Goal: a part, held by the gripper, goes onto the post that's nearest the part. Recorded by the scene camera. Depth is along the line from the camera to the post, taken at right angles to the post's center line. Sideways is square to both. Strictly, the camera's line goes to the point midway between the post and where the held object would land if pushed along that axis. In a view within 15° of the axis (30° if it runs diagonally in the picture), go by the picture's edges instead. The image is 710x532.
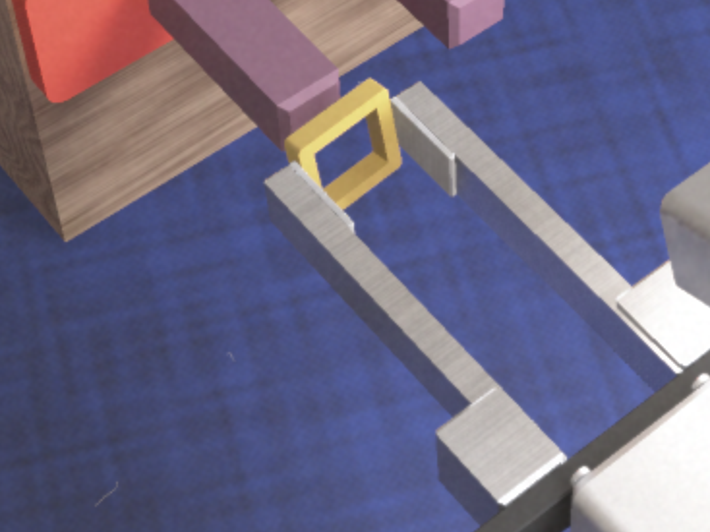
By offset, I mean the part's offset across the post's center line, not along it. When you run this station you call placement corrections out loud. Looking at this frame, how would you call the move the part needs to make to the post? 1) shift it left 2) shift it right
2
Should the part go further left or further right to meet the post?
right
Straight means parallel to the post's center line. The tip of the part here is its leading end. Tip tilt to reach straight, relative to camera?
6° toward the camera.
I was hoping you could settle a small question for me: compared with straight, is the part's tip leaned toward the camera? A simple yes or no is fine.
No
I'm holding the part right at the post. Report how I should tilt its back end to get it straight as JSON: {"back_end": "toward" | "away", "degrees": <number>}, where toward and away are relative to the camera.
{"back_end": "away", "degrees": 6}
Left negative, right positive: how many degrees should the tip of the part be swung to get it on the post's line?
7°
